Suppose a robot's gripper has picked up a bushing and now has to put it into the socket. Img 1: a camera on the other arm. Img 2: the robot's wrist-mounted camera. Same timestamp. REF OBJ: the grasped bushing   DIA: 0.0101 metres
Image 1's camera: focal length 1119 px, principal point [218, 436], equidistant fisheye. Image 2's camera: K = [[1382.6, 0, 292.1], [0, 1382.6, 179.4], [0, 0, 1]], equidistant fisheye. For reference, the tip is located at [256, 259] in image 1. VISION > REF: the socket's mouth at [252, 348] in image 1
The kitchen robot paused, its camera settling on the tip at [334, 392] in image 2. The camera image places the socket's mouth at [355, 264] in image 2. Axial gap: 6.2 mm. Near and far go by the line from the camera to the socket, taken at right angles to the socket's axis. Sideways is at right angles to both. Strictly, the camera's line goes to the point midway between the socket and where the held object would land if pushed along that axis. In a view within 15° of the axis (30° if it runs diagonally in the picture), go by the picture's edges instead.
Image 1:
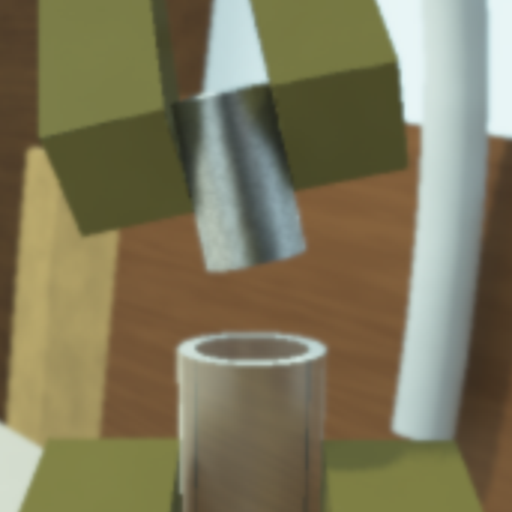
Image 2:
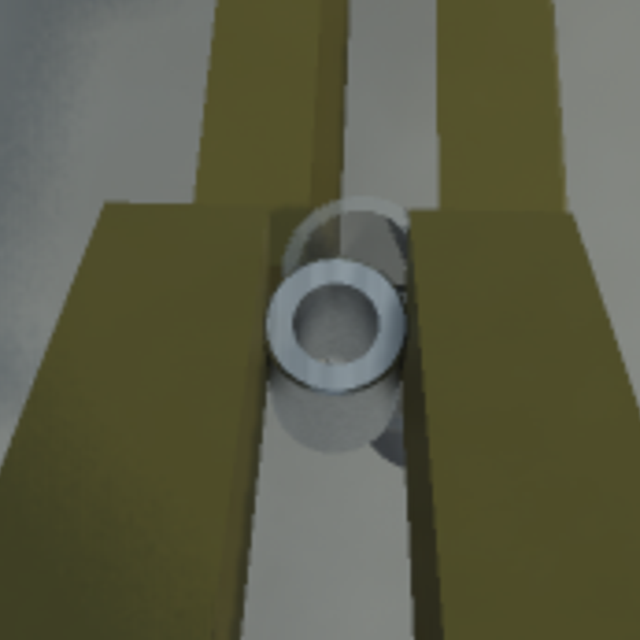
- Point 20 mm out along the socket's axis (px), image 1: [252, 124]
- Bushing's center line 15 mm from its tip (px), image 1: [224, 113]
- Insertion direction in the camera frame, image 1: [0.00, 0.96, 0.29]
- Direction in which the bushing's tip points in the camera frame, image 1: [0.21, 0.94, 0.26]
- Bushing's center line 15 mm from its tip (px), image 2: [335, 333]
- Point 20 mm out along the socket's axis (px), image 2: [304, 164]
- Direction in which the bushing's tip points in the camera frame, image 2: [0.02, 0.42, 0.91]
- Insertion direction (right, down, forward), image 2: [0.23, 0.43, 0.87]
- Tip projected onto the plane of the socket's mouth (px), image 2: [349, 413]
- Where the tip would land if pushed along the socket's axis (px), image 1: [256, 319]
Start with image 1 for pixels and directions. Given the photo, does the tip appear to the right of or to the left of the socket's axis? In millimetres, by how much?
Right, 0.4 mm
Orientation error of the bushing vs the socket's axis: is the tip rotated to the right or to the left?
Right
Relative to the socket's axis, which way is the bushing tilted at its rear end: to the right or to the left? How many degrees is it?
Left, 12.2 deg
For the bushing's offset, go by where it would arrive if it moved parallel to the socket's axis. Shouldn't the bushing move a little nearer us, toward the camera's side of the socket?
Yes
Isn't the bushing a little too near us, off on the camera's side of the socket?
No
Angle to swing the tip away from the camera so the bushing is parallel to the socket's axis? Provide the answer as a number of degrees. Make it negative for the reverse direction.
+1.0
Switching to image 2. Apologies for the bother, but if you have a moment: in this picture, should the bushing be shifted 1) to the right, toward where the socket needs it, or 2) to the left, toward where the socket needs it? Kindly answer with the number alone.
1
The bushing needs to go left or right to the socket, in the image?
Right
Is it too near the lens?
Yes
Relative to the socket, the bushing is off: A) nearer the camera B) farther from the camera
A
